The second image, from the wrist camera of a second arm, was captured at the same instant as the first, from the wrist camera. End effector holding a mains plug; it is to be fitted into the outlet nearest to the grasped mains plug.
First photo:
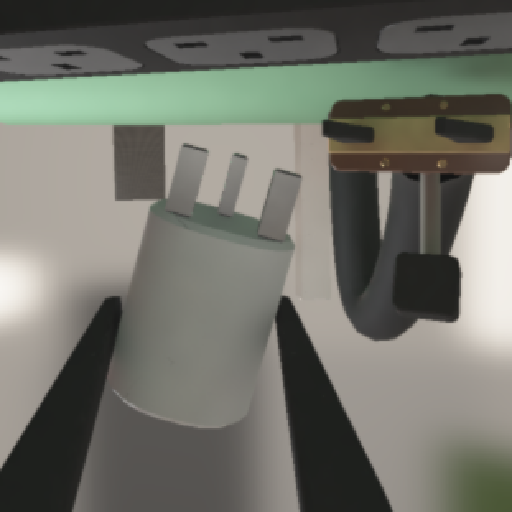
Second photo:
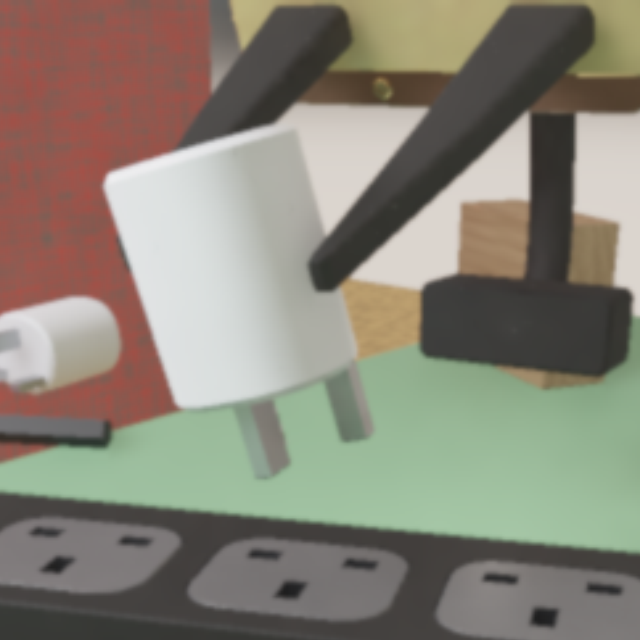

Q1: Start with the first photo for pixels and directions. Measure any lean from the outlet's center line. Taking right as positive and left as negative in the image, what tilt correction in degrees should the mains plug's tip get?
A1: -16.1°
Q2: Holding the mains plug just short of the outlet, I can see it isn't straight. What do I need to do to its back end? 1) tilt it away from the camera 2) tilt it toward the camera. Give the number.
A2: 2
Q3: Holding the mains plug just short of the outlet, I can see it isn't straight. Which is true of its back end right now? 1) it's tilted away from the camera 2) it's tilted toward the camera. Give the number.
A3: 1
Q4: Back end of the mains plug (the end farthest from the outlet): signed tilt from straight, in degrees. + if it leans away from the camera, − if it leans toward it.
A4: 3.2°
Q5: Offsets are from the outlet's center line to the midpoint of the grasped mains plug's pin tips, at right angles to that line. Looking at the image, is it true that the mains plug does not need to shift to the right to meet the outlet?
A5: No
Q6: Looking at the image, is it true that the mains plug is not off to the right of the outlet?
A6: Yes
